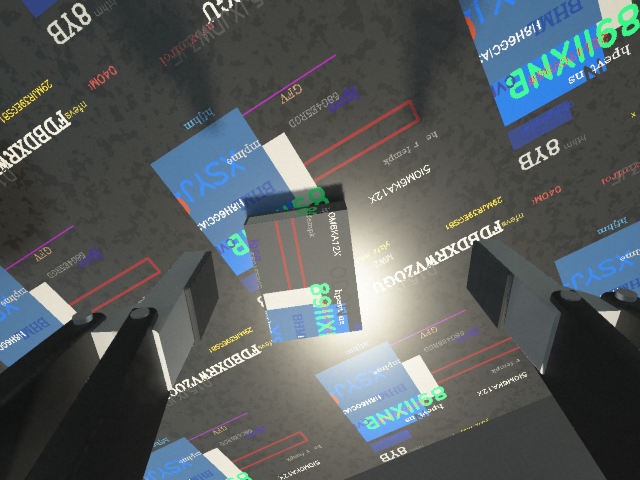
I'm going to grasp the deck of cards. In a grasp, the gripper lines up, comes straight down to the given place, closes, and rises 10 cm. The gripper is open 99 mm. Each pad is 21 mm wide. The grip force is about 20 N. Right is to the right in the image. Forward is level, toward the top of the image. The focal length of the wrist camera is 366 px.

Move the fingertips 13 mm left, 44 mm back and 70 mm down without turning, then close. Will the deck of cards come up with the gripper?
Yes

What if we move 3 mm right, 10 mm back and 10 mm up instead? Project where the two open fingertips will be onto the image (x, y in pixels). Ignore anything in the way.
[220, 311] and [483, 301]

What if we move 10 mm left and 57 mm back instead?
[208, 387] and [427, 377]

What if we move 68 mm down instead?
[244, 216] and [421, 209]

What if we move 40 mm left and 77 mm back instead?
[147, 420] and [358, 411]
